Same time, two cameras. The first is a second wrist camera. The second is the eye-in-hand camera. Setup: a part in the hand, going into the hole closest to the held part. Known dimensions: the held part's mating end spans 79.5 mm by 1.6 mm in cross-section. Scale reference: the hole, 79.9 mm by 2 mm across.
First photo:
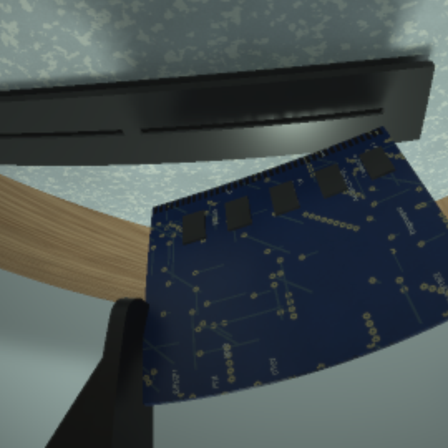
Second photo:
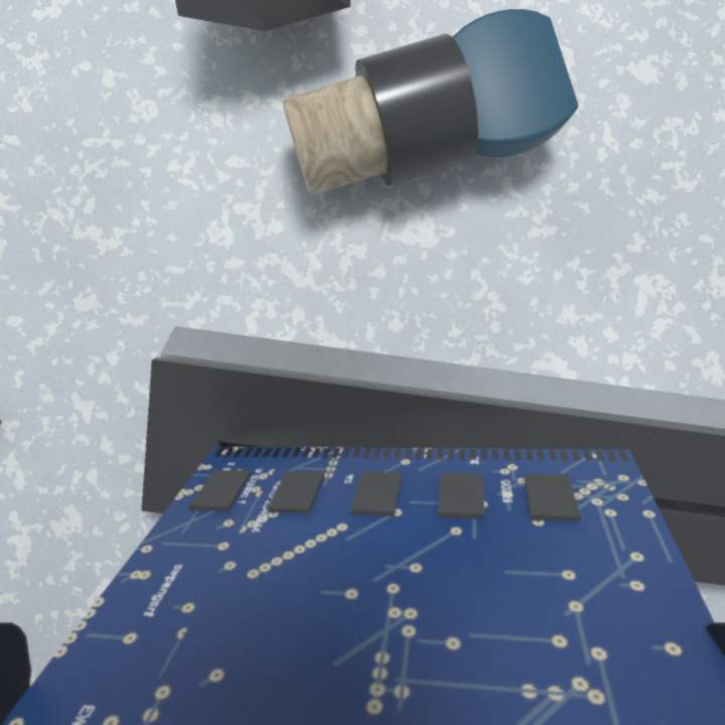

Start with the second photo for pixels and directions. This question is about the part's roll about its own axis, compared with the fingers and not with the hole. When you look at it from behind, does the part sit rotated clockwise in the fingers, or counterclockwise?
counterclockwise
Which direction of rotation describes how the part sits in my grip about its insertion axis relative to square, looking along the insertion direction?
Counterclockwise
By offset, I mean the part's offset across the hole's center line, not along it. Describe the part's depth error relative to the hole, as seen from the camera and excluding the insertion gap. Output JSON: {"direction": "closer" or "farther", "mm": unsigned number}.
{"direction": "closer", "mm": 8.8}
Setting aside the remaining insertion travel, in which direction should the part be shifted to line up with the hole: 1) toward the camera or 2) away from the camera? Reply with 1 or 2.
2
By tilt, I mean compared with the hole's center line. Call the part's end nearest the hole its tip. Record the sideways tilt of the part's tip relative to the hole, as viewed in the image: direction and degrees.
Right, 11°
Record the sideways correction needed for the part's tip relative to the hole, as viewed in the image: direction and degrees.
Left, 11°
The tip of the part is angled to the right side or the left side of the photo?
It is angled to the right side.
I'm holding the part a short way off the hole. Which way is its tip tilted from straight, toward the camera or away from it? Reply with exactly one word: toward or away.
toward
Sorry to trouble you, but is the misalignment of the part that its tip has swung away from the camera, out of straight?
No
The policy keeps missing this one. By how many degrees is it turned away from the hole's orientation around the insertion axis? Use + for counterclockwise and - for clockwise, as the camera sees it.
12°
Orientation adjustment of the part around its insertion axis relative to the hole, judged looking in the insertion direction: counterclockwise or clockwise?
clockwise
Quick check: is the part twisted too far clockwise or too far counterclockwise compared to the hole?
counterclockwise
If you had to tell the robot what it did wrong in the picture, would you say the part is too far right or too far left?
I'd say it's too far right.
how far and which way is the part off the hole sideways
2.2 mm right
